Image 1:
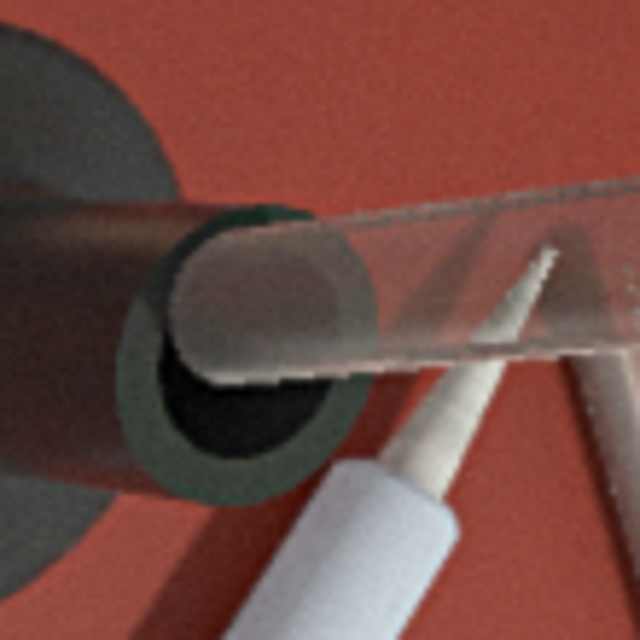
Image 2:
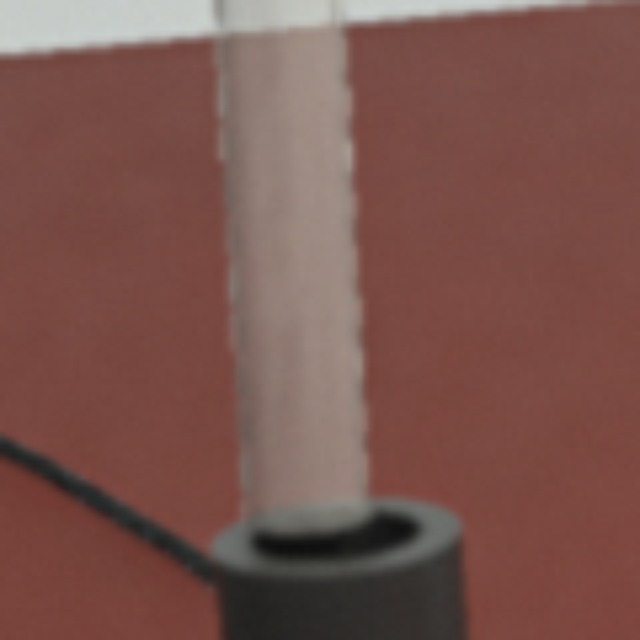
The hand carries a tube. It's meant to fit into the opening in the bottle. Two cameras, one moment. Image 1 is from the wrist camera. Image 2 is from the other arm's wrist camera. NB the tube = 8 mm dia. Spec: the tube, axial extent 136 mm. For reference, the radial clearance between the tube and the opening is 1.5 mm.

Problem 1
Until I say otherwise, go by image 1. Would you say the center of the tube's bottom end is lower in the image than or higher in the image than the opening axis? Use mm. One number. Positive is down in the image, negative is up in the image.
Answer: -2.3
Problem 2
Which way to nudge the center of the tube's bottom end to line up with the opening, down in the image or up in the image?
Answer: down
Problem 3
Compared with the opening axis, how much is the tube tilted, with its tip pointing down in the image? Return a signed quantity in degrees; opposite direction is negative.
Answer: +5
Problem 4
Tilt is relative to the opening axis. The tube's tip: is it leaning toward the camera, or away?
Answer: toward
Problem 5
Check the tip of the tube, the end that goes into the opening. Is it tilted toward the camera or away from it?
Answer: Toward the camera
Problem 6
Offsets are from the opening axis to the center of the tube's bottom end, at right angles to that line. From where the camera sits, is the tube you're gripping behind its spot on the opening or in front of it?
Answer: In front
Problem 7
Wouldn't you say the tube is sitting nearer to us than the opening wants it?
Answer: Yes
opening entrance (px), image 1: (252, 353)
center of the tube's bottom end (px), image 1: (236, 305)
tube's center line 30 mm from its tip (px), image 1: (585, 267)
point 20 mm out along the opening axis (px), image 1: (459, 370)
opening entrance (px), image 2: (336, 535)
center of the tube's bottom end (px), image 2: (306, 518)
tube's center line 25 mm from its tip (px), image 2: (285, 122)
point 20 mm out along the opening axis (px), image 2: (309, 222)
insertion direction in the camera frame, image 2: [0.07, 0.97, 0.24]
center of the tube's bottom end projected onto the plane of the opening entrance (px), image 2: (307, 527)
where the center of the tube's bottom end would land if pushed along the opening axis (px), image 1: (231, 305)
